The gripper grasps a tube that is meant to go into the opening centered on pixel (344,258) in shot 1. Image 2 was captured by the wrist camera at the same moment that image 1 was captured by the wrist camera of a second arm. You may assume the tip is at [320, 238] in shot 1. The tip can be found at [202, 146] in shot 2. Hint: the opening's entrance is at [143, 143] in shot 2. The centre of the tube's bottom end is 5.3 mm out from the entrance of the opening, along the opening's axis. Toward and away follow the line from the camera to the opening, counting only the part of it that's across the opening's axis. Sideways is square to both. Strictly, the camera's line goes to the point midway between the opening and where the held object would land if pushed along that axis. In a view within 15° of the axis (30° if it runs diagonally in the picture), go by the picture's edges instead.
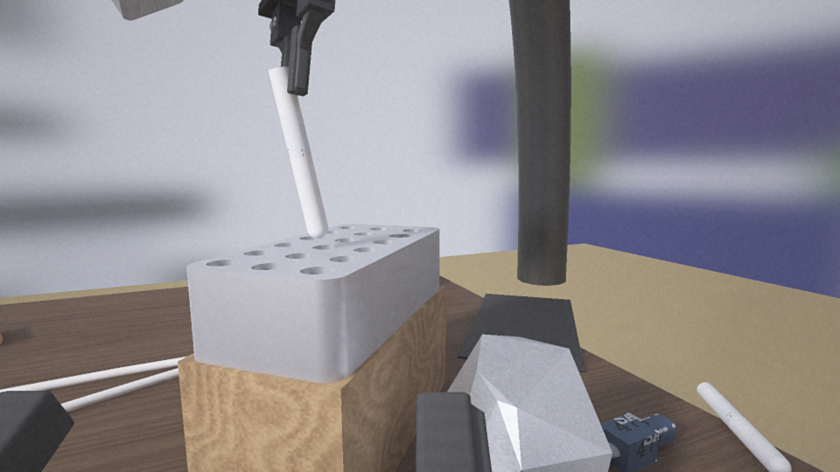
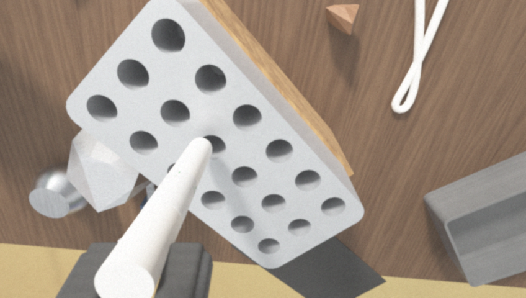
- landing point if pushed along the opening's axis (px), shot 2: [204, 140]

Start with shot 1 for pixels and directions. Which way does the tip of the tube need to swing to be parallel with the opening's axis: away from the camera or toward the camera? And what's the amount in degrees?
toward, 1 deg
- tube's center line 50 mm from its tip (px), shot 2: [171, 200]

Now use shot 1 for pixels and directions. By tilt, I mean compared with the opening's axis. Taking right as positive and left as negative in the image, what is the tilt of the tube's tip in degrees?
11°

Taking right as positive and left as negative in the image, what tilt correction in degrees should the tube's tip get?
-11°

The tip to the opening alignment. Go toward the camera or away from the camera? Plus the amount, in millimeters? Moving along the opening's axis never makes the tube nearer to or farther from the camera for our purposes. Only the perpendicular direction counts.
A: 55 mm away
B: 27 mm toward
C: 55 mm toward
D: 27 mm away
B

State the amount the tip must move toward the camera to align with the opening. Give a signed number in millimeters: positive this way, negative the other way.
27
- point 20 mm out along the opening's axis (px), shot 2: [124, 166]
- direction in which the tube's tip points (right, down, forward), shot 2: [-0.04, -0.30, 0.95]
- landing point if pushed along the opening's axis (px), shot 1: [320, 248]
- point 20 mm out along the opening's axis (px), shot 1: [343, 213]
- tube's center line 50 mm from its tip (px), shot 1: [295, 135]
